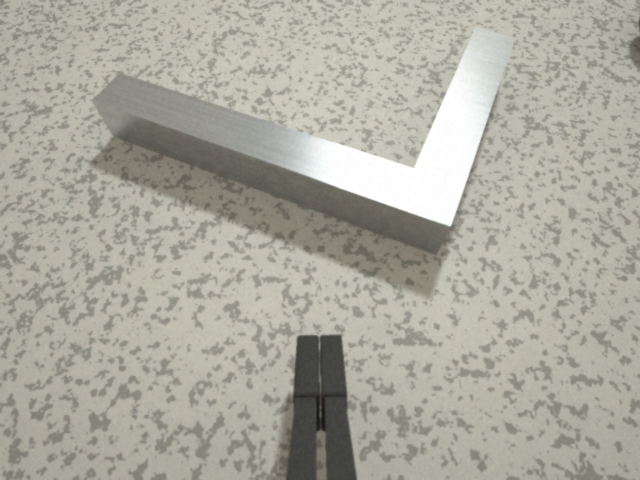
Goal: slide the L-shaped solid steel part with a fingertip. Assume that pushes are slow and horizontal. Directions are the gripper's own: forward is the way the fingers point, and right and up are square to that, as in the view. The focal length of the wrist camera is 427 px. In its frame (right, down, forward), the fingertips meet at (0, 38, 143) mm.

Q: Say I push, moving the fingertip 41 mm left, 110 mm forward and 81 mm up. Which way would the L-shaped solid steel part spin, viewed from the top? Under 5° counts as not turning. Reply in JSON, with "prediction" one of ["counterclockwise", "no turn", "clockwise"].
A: {"prediction": "clockwise"}

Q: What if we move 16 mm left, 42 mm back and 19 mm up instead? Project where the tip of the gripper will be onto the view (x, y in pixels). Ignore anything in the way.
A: (248, 402)
